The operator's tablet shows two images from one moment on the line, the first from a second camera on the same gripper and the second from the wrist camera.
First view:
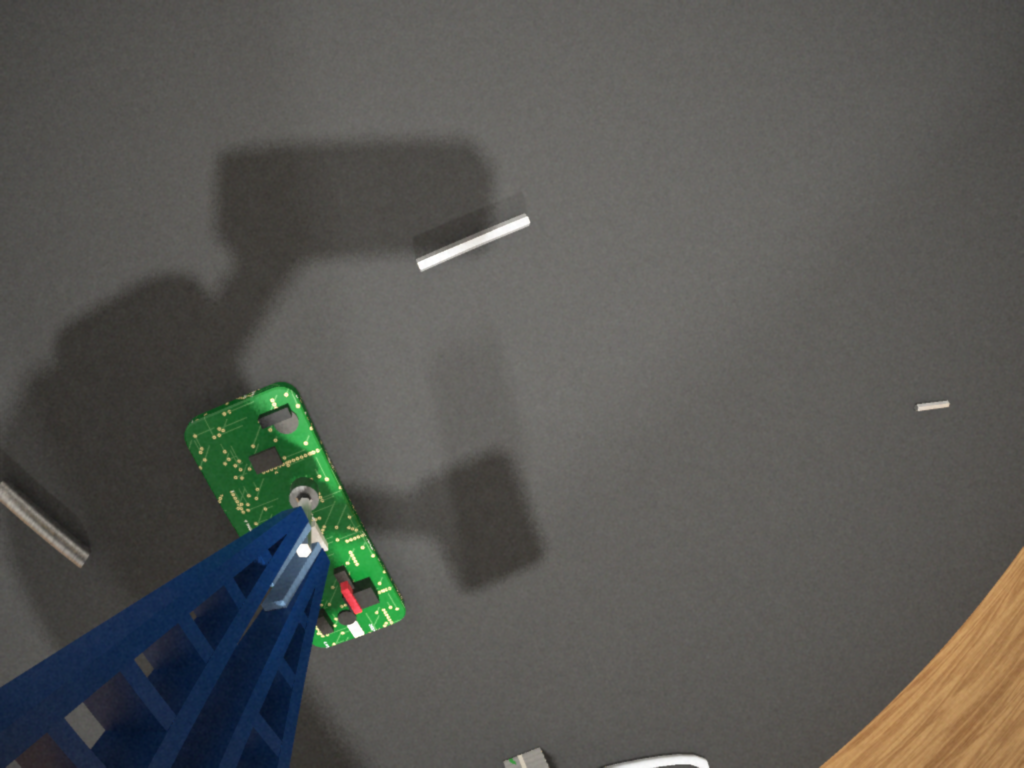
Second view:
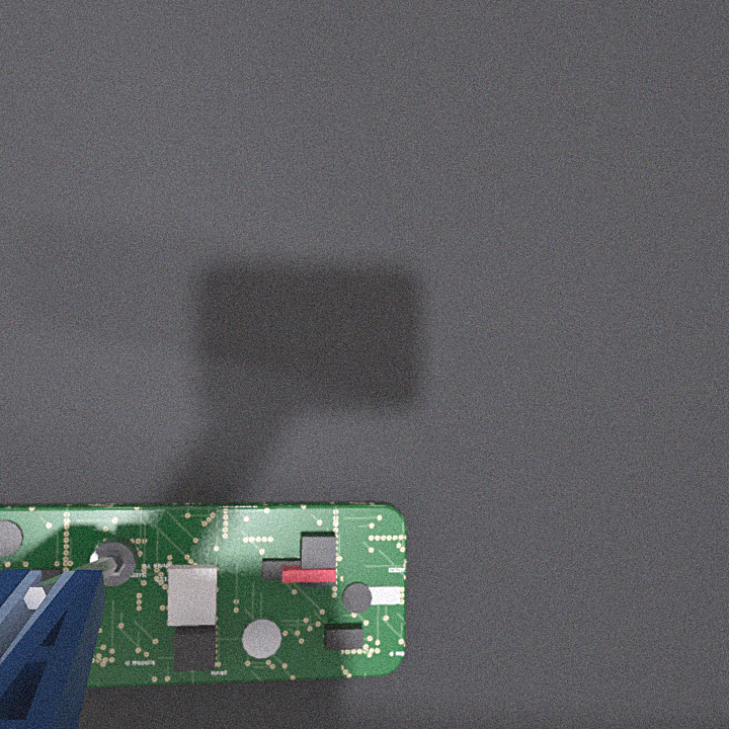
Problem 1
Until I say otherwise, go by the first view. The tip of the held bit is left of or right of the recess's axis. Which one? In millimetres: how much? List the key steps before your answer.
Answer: Tip at (304, 503), recess at (304, 499)
Gap along the axis ≈ 3.2 mm
Pushed straight in, it lands at (305, 497)
Its miss has a component of 1.0 px right
Scale that way ≈ 3.63 px/mm
Offset = 1.0 / 3.63 = 0.3 mm
Answer: right, 0.3 mm
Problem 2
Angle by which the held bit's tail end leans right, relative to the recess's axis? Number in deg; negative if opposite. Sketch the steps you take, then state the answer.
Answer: Tip at (304, 503)
30 mm back along its center line: (303, 547)
If it were straight, that would be at (302, 569)
The difference has a component of 0.3 px right
At about 4.48 px/mm, that's 0.3 / 4.48 = 0.1 mm
Its tail end leans asin(0.1 / 30) = 0° that way
Answer: 0
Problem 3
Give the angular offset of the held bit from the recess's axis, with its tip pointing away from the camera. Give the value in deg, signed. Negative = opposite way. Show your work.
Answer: If it were straight, the held bit would be seen about 30° from end-on
It's seen about 19° from end-on
Its tail end leans 30 - 19 = 11° toward the camera, so its tip points away from the camera
Answer: 11
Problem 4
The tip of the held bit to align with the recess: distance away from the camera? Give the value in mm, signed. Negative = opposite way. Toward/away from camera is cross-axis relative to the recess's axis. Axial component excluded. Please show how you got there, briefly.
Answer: The first view: tip at (304, 503), recess at (304, 499)
The second view: tip at (107, 565), recess at (112, 564)
Let g be the gap along the axis, d the offset away from the first view's camera, and s the offset to the right in the first view
s ≈ 0.3 mm
In the first view it looks 1.1 mm out along the axis: 0.49 g + 0.87 d = 1.1
In the second view it looks -0.6 mm across the axis (right is positive): 1.0 d - 0.07 s = -0.6
Solving: g = 3.3 mm, d = -0.6 mm
Answer: 0.6
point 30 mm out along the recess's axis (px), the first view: (301, 563)
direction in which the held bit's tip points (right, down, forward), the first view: [-0.32, -0.13, 0.94]
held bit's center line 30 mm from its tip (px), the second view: (39, 596)
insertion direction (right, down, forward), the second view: [-0.15, 0.01, 0.99]
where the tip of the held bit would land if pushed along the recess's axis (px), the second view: (110, 561)
